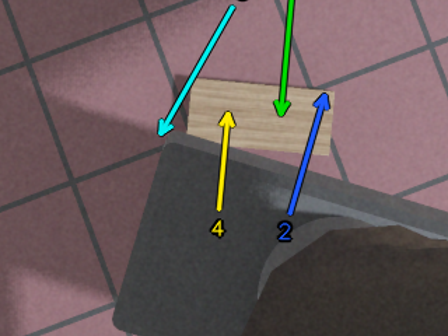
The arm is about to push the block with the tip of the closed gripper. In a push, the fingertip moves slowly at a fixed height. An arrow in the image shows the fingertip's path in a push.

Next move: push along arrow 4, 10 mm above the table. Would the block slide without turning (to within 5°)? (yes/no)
no

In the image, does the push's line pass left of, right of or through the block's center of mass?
Left of it
